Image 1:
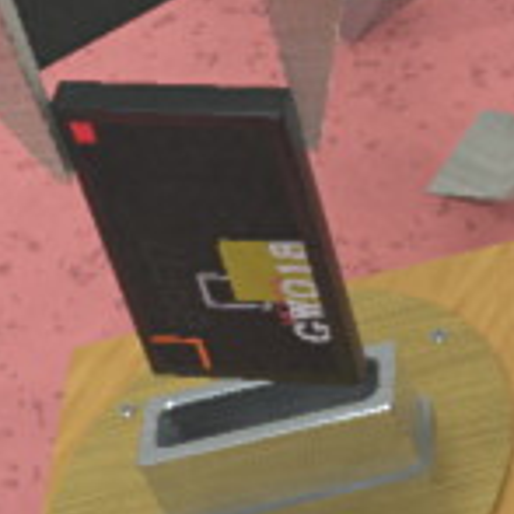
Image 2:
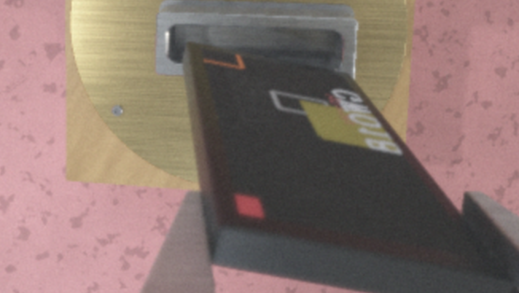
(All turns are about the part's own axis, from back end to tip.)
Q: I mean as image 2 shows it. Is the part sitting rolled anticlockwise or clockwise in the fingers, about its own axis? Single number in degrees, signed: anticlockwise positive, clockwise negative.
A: -12
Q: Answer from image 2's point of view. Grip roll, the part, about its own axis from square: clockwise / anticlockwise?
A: Clockwise
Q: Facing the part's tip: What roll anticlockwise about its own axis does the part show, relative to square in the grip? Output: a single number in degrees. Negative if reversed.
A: +12
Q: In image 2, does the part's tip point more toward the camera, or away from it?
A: Away
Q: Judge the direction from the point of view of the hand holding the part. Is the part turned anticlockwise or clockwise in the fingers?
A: Clockwise
